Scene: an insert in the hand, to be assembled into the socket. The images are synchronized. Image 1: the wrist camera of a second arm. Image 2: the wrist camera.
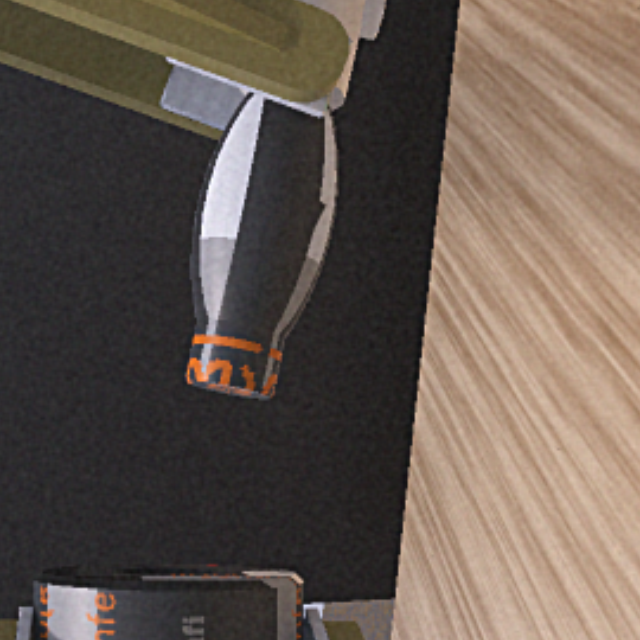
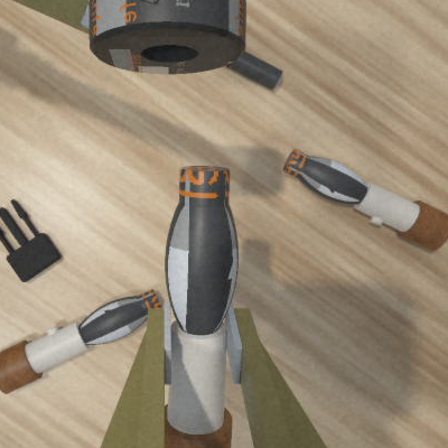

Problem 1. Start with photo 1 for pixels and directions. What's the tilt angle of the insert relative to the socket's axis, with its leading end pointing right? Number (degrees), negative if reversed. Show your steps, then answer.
Leading end at (228,390)
50 mm back along its center line: (305,19)
If it were straight, that would be at (230,13)
The difference has a component of 75.6 px right
At about 7.6 px/mm, that's 75.6 / 7.6 = 9.9 mm
Its back end leans asin(9.9 / 50) = 11° that way, so its leading end points left
Answer: -11
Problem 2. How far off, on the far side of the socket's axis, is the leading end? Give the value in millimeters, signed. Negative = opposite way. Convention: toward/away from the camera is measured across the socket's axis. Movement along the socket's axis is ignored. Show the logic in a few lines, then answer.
Photo 1: leading end at (228,390), socket at (164,571)
Photo 2: leading end at (205,168), socket at (169,54)
Let g be the gap along the axis, d the offset away from photo 1's camera, and s the offset to the right in photo 1
s ≈ 8.1 mm
In photo 1 it looks 24.1 mm out along the axis: 1.0 g + 0.07 d = 24.1
In photo 2 it looks 8.4 mm across the axis (right is positive): 1.0 d - 0.09 s = 8.4
Solving: g = 23.5 mm, d = 9.1 mm
Answer: 9.1
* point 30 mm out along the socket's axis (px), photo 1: (165,331)
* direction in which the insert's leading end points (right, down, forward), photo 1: [-0.20, 0.98, 0.02]
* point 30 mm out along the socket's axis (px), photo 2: (169,194)
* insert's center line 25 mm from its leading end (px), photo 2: (201,269)
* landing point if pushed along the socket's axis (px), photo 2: (205,66)
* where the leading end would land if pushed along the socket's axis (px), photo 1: (227,567)
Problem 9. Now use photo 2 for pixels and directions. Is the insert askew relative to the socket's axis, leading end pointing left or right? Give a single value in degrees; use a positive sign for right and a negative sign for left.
1
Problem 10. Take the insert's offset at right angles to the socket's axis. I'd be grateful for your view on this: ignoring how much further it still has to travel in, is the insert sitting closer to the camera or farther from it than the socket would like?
farther
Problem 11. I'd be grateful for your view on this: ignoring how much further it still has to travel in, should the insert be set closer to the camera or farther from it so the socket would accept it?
closer
